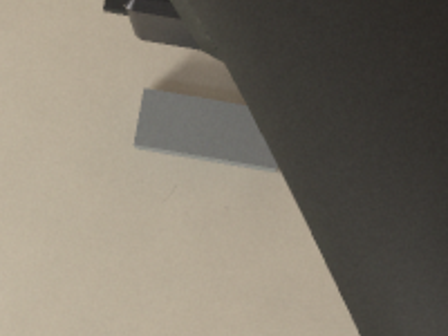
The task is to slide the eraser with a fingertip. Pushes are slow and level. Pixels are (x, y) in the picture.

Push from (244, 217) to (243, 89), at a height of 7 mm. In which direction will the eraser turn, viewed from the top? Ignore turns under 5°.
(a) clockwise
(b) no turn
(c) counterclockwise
c
